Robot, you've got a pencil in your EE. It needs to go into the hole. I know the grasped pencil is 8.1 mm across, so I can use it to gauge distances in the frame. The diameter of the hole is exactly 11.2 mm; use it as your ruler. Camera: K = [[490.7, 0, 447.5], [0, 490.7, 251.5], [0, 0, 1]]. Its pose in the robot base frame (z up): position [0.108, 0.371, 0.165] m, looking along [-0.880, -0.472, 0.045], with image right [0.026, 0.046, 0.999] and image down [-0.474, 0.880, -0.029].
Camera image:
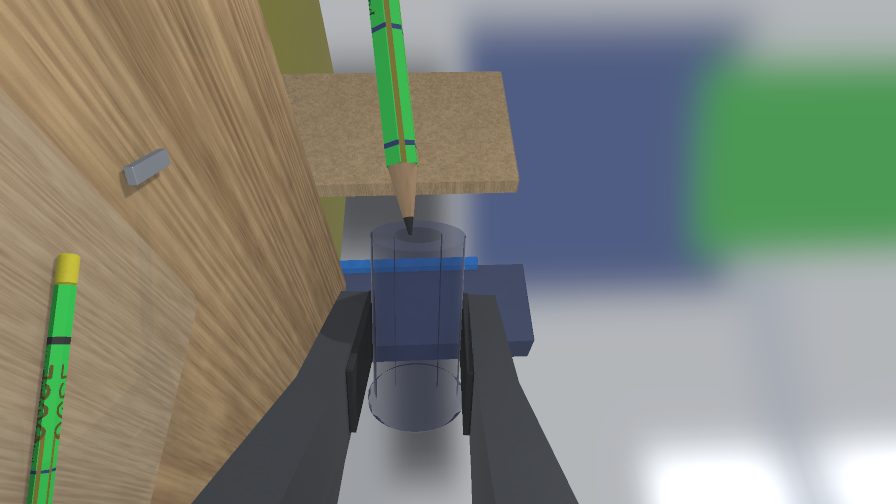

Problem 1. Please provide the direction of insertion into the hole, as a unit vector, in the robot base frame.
[-0.76, 0.65, -0.04]
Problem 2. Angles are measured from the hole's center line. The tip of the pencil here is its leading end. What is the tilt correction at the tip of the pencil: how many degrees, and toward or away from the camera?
26° away from the camera
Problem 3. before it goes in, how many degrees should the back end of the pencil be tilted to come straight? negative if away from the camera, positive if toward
+26°
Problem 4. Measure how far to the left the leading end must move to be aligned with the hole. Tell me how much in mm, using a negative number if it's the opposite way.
-1.8
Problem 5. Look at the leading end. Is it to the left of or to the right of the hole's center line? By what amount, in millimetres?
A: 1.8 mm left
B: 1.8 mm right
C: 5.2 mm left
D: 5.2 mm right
A
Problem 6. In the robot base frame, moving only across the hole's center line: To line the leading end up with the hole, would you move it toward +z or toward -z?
+z
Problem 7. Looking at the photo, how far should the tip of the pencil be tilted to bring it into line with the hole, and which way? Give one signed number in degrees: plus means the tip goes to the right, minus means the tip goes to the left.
-7°
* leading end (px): [410, 234]
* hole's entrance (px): [418, 234]
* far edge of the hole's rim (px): [418, 227]
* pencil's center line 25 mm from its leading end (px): [398, 128]
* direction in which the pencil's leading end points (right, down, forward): [0.12, 0.99, -0.08]
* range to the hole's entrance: 11.3 cm
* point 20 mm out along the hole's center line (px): [419, 146]
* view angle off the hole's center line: 71 degrees
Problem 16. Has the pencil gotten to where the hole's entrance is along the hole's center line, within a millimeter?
yes
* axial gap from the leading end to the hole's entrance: 0.3 mm
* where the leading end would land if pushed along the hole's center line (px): [410, 236]
